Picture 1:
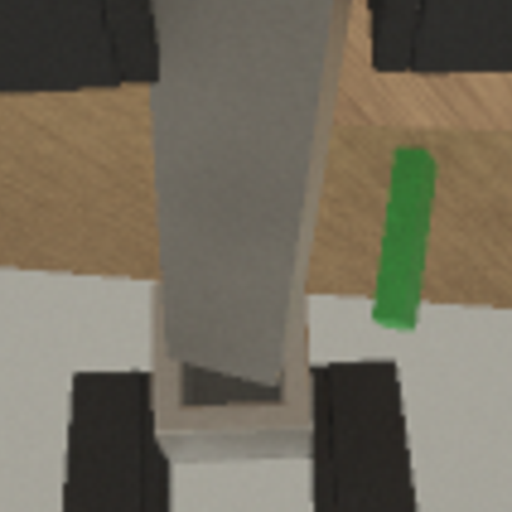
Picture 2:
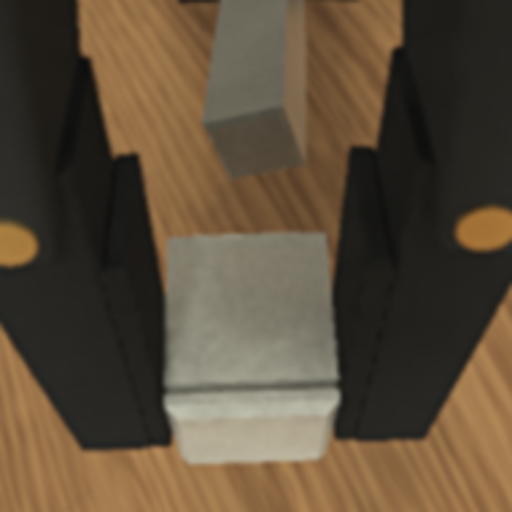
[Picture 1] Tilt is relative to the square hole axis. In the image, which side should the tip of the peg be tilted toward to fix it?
Right
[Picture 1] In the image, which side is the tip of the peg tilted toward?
Left
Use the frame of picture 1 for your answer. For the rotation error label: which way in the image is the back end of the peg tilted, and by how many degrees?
Right, 3.7°
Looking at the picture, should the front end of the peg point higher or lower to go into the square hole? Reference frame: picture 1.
higher
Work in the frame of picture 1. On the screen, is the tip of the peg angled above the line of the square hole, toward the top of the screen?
No
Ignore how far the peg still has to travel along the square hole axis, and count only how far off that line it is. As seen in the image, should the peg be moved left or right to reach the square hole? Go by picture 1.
Left
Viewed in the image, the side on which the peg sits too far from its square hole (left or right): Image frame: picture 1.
Right
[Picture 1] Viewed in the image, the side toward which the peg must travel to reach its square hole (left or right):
Left
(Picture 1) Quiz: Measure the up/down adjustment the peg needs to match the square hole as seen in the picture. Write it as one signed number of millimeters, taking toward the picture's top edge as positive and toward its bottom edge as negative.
+1.9 mm
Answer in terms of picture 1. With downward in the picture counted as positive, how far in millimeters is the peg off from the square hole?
+1.9 mm
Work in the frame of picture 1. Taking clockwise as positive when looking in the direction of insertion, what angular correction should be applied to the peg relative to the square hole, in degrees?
-17.3°
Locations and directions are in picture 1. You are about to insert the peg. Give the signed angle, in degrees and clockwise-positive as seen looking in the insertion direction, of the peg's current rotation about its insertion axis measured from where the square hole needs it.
+17.3°
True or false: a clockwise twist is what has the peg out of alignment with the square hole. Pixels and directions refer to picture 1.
True
